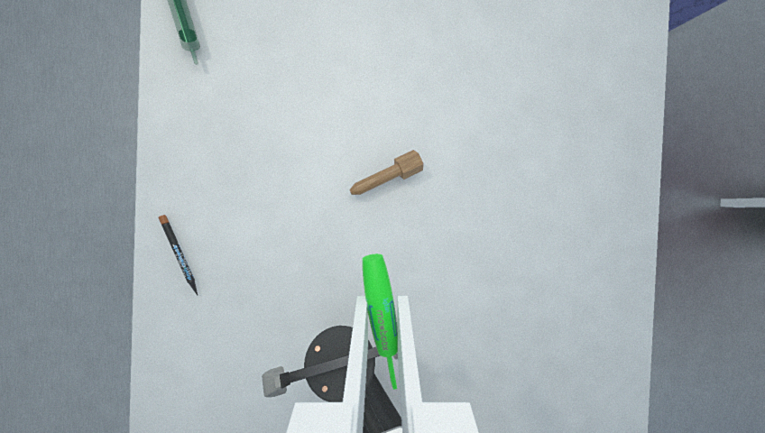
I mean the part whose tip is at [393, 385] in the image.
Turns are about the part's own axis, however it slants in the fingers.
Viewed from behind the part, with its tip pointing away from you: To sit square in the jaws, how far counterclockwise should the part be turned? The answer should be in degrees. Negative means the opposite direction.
-10.5
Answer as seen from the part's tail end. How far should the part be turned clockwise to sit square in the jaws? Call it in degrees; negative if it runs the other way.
10.5
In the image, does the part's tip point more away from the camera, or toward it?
Away
